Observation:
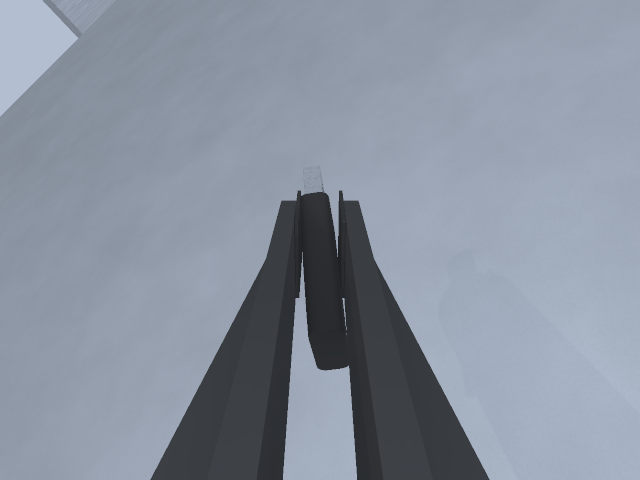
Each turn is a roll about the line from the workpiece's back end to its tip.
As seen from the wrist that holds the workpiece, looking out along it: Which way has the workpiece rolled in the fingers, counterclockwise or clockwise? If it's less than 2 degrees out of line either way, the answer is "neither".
Counterclockwise
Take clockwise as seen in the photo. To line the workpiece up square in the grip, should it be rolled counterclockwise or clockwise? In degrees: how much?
Clockwise, 7 degrees
